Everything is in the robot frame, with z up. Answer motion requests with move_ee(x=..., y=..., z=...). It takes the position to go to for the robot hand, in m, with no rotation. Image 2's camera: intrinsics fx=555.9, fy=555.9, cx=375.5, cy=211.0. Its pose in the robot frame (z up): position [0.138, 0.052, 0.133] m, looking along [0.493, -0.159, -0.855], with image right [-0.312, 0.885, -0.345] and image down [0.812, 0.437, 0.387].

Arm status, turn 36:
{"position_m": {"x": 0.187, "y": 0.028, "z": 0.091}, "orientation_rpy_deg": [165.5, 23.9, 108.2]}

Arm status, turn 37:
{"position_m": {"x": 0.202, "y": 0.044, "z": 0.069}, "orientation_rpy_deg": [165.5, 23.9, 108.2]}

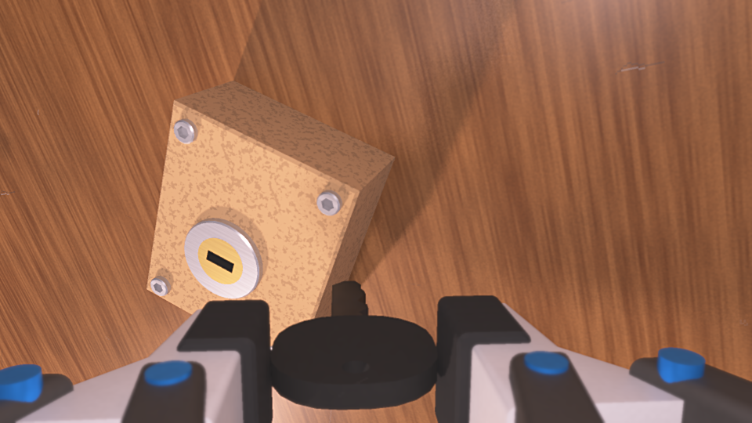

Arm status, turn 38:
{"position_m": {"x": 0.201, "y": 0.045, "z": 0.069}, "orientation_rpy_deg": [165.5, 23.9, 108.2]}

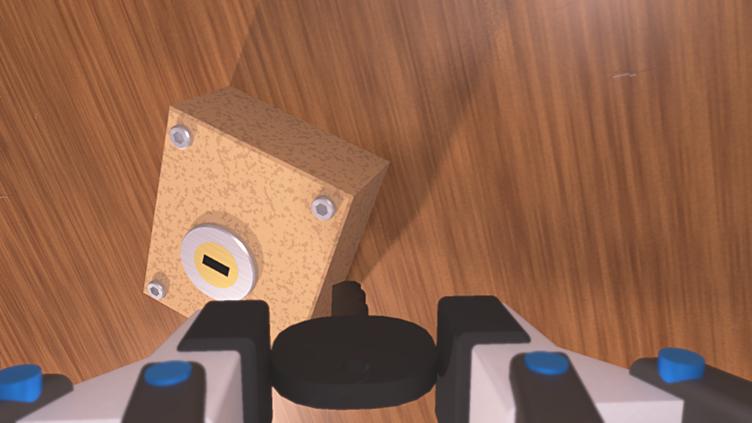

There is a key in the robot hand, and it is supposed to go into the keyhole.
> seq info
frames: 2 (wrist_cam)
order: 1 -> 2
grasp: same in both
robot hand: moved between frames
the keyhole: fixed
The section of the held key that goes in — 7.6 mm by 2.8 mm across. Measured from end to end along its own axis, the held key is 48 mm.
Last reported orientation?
[165.5, 23.9, 108.2]

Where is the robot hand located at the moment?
{"x": 0.201, "y": 0.045, "z": 0.069}

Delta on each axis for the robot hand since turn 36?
{"x": 0.014, "y": 0.017, "z": -0.022}

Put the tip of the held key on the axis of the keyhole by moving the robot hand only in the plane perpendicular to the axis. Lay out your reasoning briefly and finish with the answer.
Now at {"x": 0.201, "y": 0.045, "z": 0.069}
Move by {"x": 0.021, "y": -0.037, "z": 0.000}
x: 0.201 + 0.021 = 0.222
y: 0.045 - 0.037 = 0.008
z: 0.069 + 0.000 = 0.069
Answer: move_ee(x=0.222, y=0.008, z=0.069)
